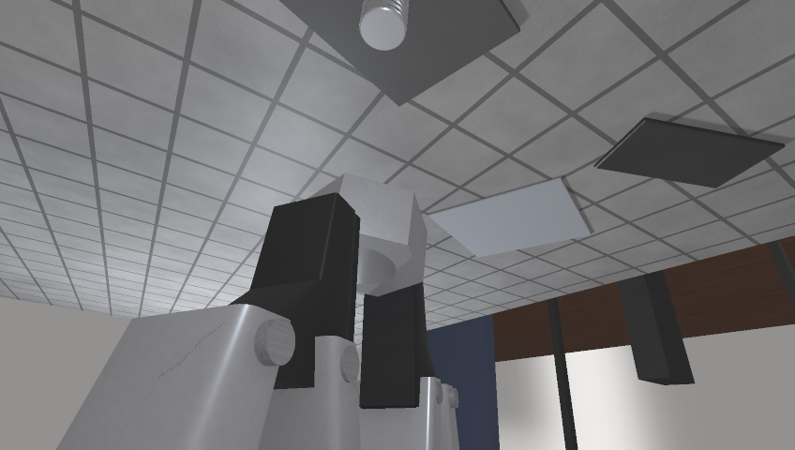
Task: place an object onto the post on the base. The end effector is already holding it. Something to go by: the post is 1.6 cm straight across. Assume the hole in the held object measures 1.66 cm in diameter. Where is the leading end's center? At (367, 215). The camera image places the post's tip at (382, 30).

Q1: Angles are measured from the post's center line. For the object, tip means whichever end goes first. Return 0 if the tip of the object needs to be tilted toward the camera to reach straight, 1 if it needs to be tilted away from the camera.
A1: 0

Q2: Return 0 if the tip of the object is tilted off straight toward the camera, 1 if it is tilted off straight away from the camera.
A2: 1

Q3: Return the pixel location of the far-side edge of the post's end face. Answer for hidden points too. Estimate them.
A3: (380, 49)

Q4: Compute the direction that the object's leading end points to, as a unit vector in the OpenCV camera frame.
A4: [0.11, -0.81, 0.57]

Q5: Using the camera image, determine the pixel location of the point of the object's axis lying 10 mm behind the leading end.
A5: (360, 252)

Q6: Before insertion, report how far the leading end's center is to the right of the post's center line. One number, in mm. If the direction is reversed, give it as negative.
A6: 2.1

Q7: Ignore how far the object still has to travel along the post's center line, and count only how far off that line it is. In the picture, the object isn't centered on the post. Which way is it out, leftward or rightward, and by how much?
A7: Rightward, 2.1 mm

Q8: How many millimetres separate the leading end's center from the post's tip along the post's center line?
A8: 71.1 mm

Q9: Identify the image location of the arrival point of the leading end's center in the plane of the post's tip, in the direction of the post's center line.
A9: (390, 24)

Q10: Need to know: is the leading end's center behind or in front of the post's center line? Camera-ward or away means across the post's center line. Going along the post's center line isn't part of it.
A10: In front

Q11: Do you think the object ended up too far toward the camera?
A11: Yes

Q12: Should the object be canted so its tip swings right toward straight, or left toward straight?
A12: Left

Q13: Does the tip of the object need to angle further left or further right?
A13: Further left
